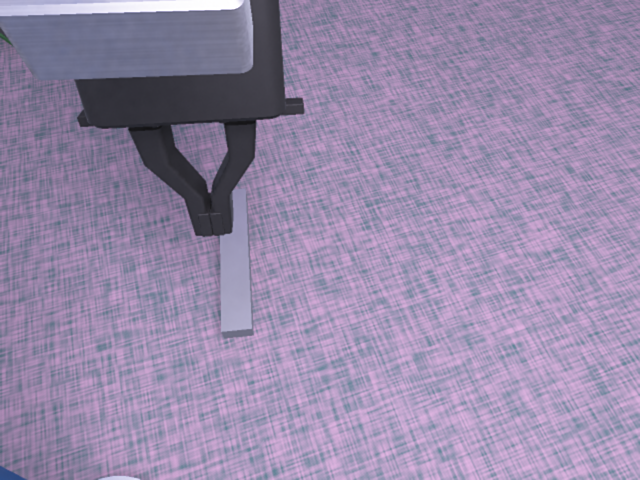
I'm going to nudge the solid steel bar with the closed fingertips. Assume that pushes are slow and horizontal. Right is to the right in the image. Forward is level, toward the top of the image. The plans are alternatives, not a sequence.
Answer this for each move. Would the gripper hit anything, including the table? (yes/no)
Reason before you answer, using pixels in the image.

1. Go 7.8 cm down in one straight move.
Path of the gripper's tip: (214, 224) to (232, 279)
Height above the table: 11.4 cm to 3.6 cm
Nothing is in the way.
Answer: no

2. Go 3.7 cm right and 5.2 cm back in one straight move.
Path of the gripper's tip: (214, 224) to (268, 300)
Height above the table: 11.4 cm to 11.4 cm
Nothing is in the way.
Answer: no
